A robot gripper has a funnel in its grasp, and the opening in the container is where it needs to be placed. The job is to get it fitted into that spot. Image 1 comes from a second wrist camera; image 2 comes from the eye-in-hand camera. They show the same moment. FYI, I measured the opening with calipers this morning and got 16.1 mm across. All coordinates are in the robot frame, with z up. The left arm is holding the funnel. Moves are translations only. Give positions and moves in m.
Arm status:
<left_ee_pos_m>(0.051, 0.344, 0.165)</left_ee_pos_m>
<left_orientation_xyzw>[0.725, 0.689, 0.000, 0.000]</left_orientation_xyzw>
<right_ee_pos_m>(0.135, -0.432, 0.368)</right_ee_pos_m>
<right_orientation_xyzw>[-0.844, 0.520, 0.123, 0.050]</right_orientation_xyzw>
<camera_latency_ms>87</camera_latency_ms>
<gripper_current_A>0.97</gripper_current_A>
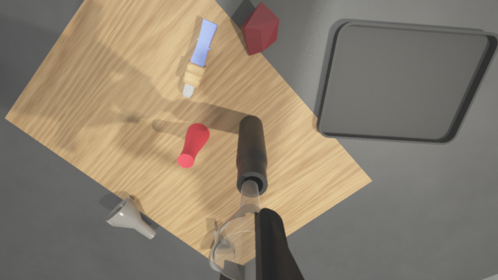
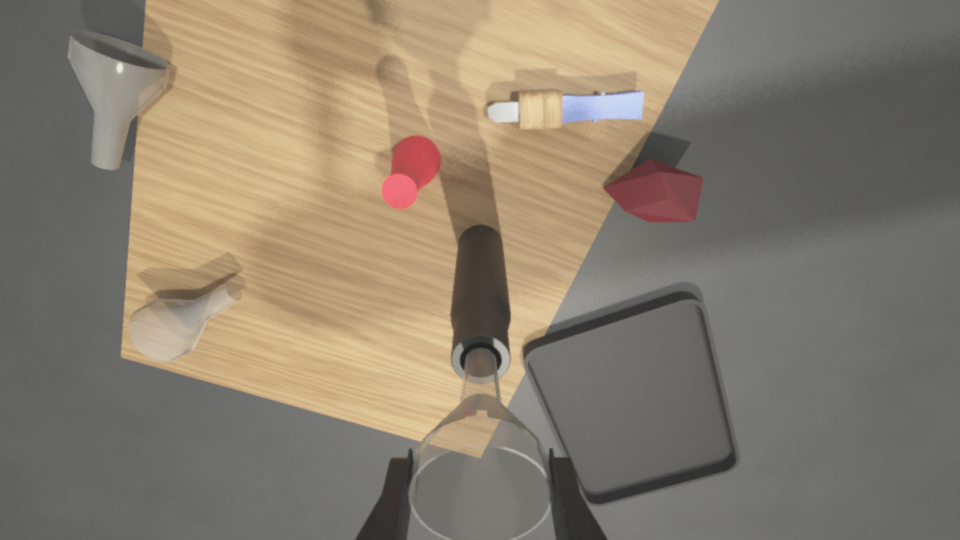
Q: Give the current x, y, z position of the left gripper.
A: (0.051, 0.344, 0.165)
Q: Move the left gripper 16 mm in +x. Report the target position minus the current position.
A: (0.016, 0.000, 0.000)
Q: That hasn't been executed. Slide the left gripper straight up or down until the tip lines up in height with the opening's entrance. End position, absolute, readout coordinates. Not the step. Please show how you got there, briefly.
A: Now at (0.051, 0.344, 0.165)
Move by (0.000, 0.000, -0.003)
x: 0.051 + 0.000 = 0.051
y: 0.344 + 0.000 = 0.344
z: 0.165 - 0.003 = 0.162
Answer: (0.051, 0.344, 0.162)
